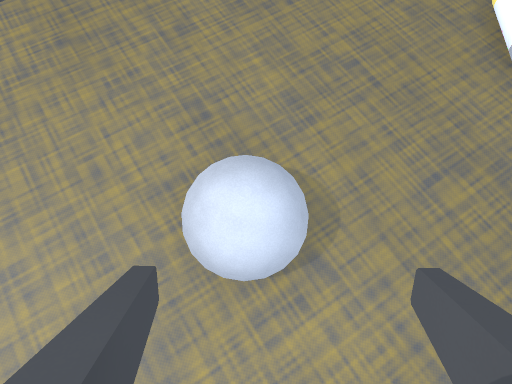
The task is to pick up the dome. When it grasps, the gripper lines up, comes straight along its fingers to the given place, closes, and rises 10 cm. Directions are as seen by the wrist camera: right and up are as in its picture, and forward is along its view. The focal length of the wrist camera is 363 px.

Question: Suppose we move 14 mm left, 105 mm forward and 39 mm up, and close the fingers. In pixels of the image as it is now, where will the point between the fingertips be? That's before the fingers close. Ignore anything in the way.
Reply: [245, 165]

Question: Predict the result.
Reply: It slips out of the fingers as they lift.

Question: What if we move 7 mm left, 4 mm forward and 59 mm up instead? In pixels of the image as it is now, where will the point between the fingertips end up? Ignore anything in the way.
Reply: [258, 68]

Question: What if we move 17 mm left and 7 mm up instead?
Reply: [221, 258]

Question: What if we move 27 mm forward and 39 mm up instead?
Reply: [279, 148]

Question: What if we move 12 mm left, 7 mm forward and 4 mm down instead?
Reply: [243, 291]

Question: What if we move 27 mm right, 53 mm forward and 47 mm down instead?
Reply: [340, 365]

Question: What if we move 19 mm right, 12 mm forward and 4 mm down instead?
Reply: [347, 287]

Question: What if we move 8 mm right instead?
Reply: [315, 283]
